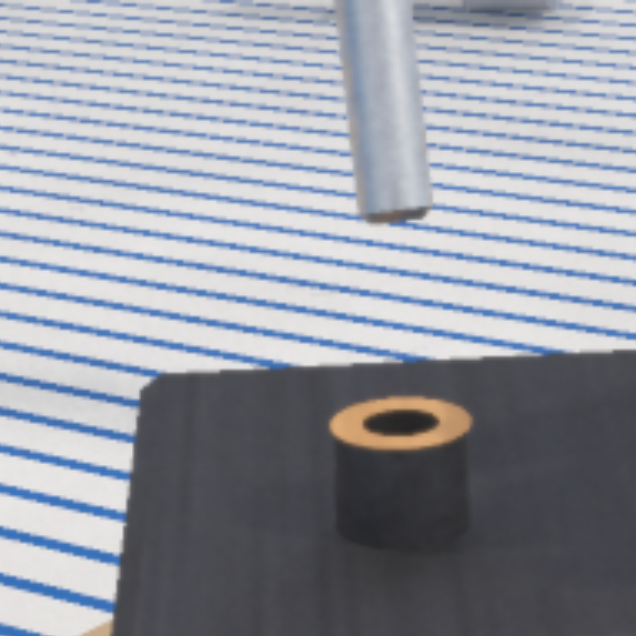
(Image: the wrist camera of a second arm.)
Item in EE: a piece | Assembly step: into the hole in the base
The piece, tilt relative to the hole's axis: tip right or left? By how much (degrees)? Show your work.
Tip at (397, 222)
10 mm back along its center line: (375, 26)
If it were straight, that would be at (392, 28)
The difference has a component of 16.9 px left
At about 19.5 px/mm, that's 16.9 / 19.5 = 0.9 mm
Its upper end leans asin(0.9 / 10) = 5° that way, so its tip points right
So: right, 5 degrees
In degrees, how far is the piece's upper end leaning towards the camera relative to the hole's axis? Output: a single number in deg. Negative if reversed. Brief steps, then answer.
If it were straight, the piece would be seen about 74° from end-on
It's seen about 90° from end-on
Its upper end leans 90 - 74 = 16° farther from the camera, so its tip points closer to the camera
So: -16
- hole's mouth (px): (400, 423)
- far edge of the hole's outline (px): (400, 409)
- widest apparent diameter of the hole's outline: 77 px
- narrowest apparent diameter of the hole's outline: 27 px
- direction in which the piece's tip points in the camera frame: [0.13, 0.97, 0.20]
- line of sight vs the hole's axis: 69 degrees
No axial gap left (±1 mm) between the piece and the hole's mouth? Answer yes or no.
no
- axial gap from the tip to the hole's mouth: 11.2 mm
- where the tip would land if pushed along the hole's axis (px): (402, 423)
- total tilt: 18 degrees
